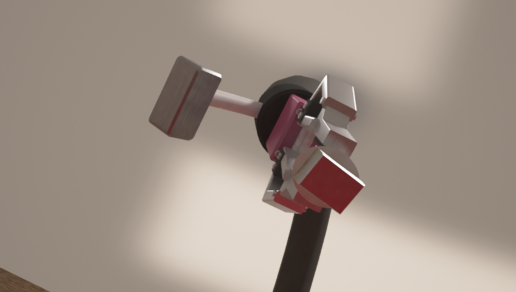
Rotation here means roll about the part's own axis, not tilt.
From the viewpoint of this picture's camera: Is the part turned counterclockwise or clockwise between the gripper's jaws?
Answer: clockwise
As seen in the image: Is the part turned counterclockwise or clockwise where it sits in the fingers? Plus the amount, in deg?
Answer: 11.6° clockwise
